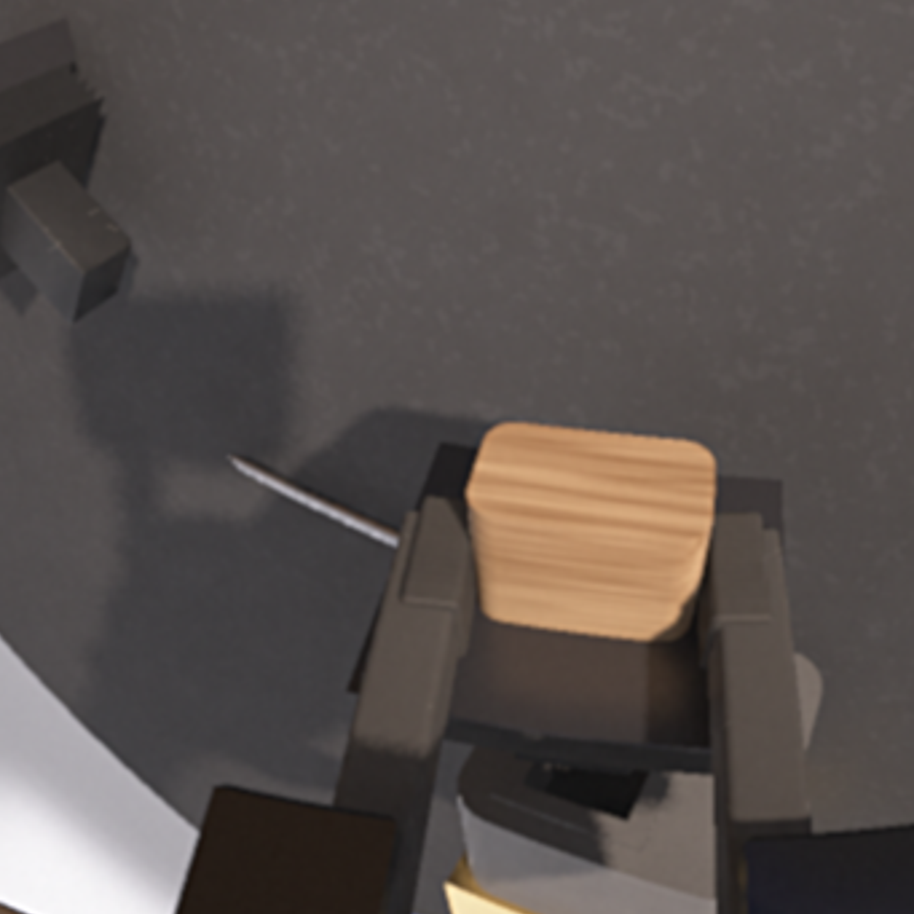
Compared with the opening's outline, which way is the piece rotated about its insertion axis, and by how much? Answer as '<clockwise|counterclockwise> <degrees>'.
counterclockwise 14
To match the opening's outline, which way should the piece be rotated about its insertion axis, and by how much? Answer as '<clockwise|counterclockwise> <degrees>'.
clockwise 14
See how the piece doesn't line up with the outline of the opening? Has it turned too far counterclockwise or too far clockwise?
counterclockwise
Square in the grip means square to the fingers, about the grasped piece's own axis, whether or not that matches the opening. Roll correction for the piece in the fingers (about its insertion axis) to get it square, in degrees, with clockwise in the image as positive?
-5°
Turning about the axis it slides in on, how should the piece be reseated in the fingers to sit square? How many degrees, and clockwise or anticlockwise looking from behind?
5 degrees anticlockwise
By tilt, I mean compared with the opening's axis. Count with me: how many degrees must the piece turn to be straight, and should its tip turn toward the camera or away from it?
3 degrees, toward the camera.
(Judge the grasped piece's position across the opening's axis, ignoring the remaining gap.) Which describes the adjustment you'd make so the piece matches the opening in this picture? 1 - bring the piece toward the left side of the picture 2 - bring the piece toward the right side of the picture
2
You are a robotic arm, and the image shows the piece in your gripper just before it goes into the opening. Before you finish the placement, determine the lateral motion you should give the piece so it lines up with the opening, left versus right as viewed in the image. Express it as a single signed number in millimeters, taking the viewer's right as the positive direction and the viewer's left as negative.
+2.9 mm
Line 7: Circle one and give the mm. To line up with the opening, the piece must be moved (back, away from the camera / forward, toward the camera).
Forward, toward the camera, 2.9 mm
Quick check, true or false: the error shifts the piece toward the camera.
False
